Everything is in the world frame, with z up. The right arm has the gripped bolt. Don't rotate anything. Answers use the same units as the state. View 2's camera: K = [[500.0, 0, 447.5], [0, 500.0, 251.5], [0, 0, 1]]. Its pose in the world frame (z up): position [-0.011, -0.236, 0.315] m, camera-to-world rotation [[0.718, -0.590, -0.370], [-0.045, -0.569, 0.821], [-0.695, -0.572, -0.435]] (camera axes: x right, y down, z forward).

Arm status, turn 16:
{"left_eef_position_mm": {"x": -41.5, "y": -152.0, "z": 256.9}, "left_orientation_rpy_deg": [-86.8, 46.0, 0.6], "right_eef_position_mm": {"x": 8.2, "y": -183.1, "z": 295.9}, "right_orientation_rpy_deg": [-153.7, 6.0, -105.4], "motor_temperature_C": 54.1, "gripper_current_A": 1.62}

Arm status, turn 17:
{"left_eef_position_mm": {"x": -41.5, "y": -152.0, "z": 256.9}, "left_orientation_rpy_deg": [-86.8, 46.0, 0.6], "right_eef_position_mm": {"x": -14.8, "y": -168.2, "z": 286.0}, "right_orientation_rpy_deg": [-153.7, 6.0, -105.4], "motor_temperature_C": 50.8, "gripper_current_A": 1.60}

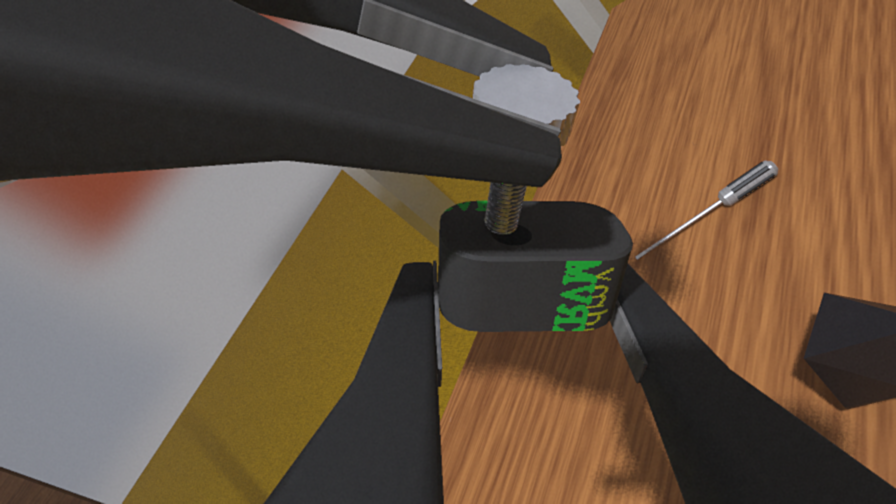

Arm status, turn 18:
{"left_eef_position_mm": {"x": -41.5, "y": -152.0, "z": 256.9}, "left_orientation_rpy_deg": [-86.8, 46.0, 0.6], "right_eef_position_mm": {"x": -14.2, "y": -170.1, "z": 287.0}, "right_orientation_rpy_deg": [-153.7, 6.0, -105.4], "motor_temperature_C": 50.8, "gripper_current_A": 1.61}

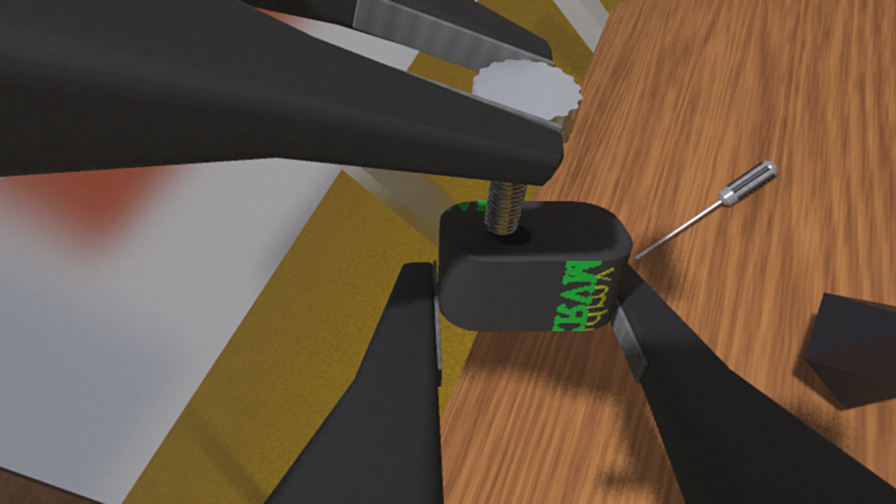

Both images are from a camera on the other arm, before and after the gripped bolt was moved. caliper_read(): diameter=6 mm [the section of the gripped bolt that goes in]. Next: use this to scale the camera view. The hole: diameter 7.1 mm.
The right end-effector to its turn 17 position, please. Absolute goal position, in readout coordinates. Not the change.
{"x": -14.8, "y": -168.2, "z": 286.0}
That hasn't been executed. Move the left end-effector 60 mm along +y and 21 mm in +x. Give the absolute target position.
{"x": -20.5, "y": -92.0, "z": 256.9}
